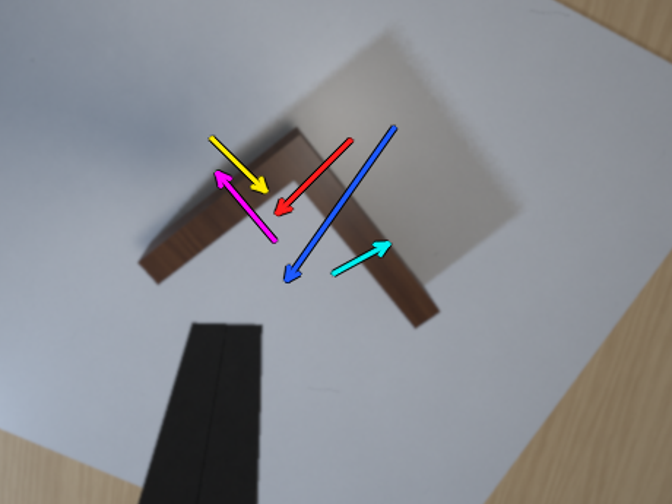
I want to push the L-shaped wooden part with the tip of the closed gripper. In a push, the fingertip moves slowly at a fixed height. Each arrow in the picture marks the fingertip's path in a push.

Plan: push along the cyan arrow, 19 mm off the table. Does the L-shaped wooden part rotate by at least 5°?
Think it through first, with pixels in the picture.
The push goes from [333, 273] to [387, 244].
In the picture, it goes mostly right.
The center of mass is at [295, 220].
The push's line passes below the center of mass.
Pushing right, below the center of mass, turns it counterclockwise.
Answer: Yes
